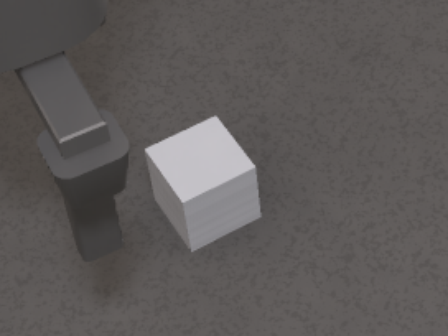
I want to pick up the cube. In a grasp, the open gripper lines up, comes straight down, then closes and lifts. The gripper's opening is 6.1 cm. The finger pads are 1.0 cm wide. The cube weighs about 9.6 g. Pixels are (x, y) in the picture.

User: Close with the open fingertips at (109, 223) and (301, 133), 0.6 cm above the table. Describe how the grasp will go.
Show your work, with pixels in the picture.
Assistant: Way in: clear.
The fingers overlap it by 1.6 cm from their tips.
Width at the pads: 2.1 cm
Once gripped, the pads press on it head-on.
Weight: about 9.6 g
Center of mass: (203, 183), 0.5 cm horizontally from the middle of where it's gripped
The pads can hold that.
Answer: It's held firmly, and lifts cleanly.
